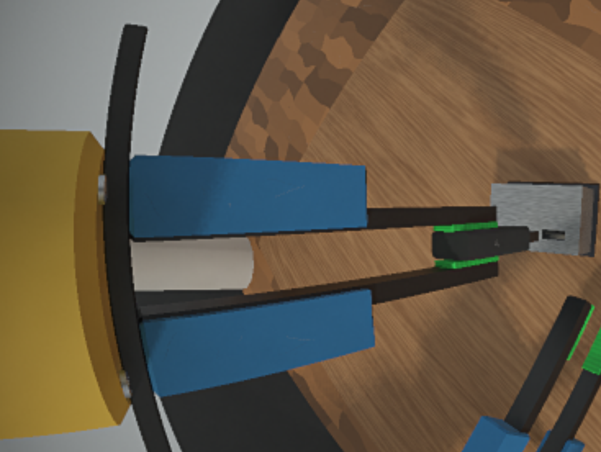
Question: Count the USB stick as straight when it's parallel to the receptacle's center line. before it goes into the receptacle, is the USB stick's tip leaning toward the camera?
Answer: yes
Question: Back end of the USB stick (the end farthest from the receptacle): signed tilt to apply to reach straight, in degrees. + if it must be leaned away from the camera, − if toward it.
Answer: -10°
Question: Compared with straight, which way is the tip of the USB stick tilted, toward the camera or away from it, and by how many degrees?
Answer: Toward the camera, 10°
